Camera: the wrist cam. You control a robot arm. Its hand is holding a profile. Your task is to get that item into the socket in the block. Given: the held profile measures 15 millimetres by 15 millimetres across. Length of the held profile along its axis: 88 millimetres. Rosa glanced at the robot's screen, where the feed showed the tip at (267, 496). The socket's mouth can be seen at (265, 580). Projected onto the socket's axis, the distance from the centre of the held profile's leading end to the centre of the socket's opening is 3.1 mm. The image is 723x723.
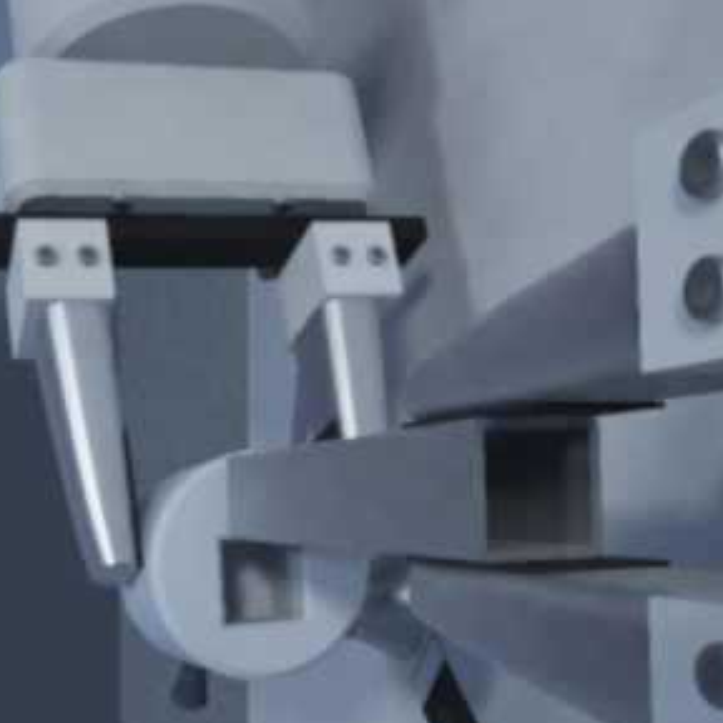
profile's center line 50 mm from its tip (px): (384, 492)
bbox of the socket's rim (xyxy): [222, 536, 306, 625]
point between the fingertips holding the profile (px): (461, 490)
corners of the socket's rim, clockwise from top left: (222, 540), (302, 536), (306, 620), (226, 625)
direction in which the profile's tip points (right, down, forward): [-0.27, 0.01, 0.96]
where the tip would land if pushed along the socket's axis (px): (262, 497)
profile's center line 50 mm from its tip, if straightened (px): (382, 473)
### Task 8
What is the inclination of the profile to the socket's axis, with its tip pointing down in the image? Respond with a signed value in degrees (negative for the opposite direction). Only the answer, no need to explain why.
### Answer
-3
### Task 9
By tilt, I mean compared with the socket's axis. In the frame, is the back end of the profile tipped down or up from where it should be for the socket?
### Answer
down
